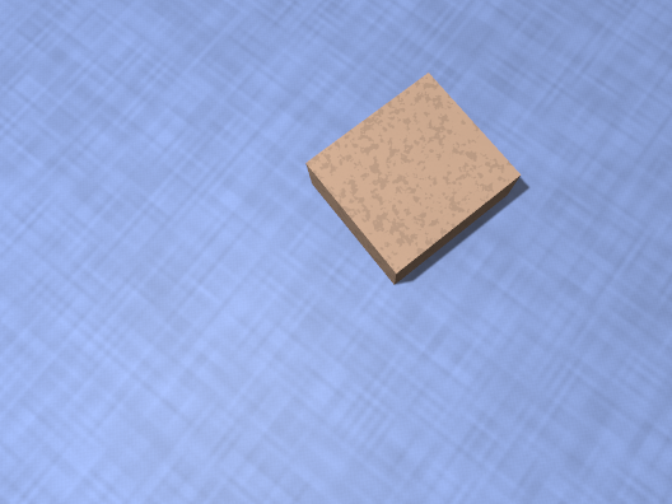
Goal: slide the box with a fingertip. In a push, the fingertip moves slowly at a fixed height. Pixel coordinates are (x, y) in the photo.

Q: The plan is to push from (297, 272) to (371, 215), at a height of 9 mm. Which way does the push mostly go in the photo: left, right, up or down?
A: right

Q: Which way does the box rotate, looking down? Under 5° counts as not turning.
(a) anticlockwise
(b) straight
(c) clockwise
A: b
